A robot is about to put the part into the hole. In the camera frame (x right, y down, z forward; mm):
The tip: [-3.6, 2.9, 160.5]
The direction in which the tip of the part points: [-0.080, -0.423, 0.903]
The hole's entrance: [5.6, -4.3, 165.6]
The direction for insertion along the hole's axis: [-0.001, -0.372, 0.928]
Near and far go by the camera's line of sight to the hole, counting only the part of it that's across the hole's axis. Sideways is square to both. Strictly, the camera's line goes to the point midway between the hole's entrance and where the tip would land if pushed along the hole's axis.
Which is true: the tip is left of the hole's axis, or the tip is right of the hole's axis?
Left
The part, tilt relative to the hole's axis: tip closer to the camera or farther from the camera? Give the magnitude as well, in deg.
3° closer
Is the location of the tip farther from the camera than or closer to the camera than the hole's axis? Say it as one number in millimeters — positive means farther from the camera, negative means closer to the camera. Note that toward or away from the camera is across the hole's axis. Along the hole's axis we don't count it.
4.7
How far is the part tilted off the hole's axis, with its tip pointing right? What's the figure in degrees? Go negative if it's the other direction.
-4
